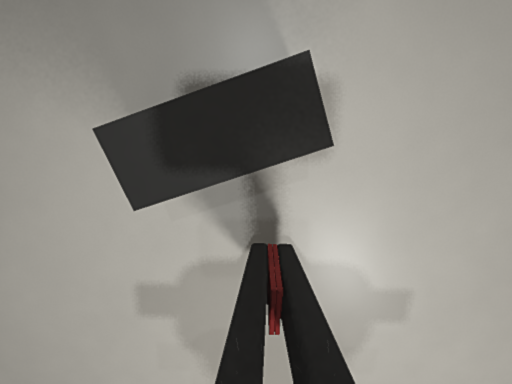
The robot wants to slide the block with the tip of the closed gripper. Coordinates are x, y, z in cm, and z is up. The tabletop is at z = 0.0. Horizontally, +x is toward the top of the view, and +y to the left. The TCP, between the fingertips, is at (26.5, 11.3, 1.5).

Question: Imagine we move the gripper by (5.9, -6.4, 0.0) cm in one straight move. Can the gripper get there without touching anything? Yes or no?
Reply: Yes

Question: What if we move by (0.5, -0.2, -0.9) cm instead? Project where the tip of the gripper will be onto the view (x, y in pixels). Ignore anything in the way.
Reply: (273, 245)

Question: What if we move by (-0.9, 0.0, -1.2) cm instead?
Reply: (270, 264)

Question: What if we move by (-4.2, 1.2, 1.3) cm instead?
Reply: (247, 345)

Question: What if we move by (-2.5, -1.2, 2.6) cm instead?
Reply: (298, 340)
